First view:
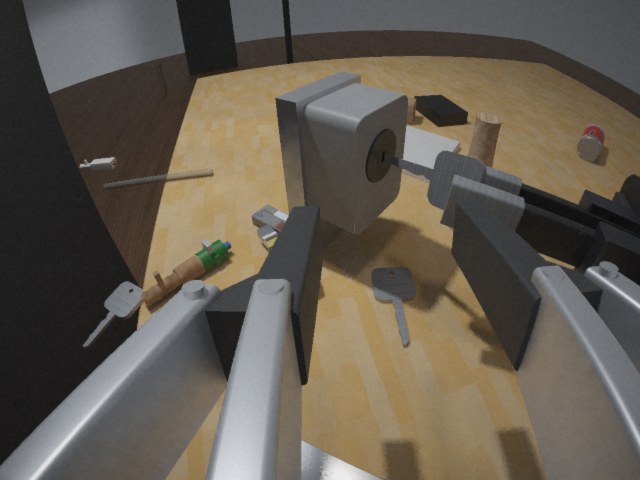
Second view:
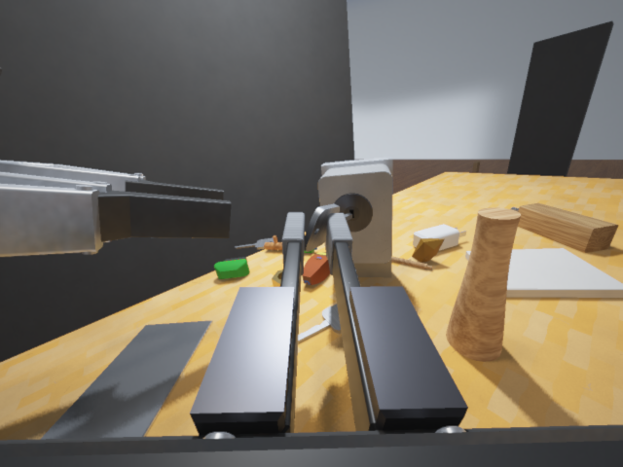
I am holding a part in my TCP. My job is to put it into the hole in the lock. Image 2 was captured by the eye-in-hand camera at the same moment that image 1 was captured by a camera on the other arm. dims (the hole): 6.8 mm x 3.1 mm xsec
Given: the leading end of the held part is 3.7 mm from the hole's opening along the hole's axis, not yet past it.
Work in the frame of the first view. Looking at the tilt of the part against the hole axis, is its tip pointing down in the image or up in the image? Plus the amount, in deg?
2° down
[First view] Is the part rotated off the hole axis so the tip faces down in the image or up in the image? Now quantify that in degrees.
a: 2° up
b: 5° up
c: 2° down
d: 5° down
c
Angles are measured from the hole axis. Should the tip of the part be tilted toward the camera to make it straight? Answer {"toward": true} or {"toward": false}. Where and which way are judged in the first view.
{"toward": true}
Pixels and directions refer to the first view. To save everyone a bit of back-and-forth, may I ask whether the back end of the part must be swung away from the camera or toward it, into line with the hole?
Away
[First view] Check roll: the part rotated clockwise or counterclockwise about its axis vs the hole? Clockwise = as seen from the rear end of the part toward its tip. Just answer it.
clockwise
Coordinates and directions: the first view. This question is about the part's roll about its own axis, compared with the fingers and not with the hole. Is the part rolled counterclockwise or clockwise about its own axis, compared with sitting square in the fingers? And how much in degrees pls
Can't tell exactly from this view: somewhere between 47° clockwise and 17° clockwise. A closer look or another angle would help.
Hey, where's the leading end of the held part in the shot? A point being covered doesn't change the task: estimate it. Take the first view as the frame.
(388, 160)
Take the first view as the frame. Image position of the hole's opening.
(383, 156)
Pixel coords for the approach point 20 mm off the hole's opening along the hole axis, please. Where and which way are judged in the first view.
(415, 168)
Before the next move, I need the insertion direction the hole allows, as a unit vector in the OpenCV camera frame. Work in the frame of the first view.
[-0.77, -0.41, 0.48]
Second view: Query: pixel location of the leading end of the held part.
(350, 216)
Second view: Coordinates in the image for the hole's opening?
(351, 213)
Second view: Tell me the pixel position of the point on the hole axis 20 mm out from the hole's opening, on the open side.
(349, 223)
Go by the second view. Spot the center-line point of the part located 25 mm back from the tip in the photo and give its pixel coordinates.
(336, 221)
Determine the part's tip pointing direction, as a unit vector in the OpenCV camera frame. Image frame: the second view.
[0.49, -0.20, 0.85]
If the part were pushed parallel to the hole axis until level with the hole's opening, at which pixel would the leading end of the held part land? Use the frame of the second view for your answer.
(351, 215)
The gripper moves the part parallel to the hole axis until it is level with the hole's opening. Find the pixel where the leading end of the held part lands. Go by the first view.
(382, 158)
